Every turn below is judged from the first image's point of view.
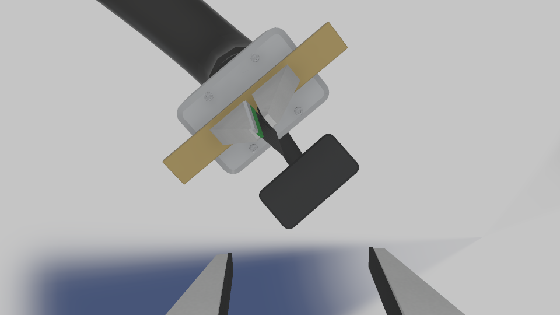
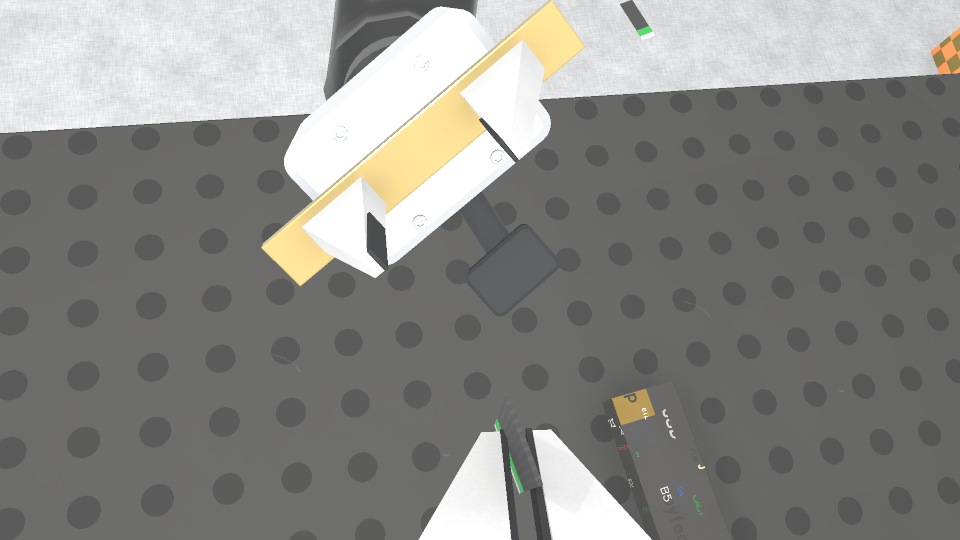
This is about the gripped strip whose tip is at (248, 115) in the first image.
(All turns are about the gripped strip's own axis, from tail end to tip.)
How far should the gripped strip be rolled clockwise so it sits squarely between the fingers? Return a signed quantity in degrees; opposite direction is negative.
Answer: -18
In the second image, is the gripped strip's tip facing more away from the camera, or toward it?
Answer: away
